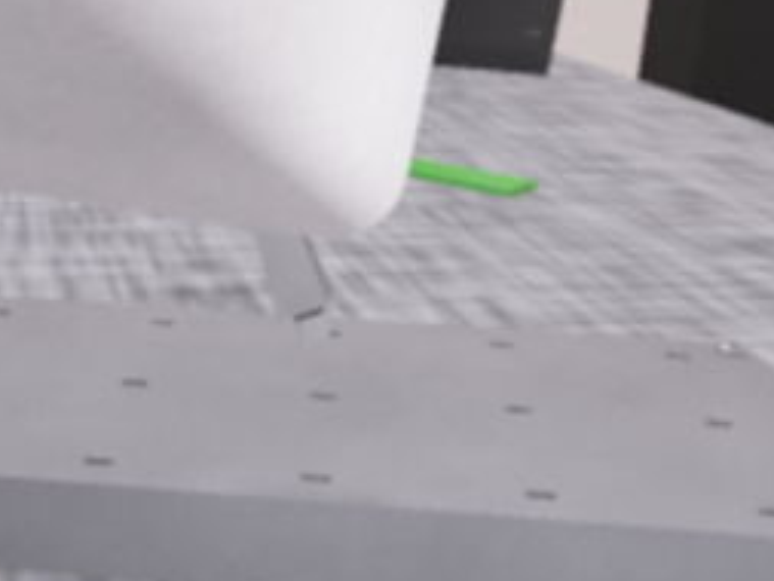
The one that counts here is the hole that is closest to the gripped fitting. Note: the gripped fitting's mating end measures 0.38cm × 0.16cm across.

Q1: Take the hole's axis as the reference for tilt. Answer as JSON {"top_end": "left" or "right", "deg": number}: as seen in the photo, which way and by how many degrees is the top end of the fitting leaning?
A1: {"top_end": "left", "deg": 21.8}
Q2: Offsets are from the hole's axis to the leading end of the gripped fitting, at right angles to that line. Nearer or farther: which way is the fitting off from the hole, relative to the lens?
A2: Nearer
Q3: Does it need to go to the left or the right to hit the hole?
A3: right
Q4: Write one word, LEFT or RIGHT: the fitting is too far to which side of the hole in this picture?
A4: LEFT
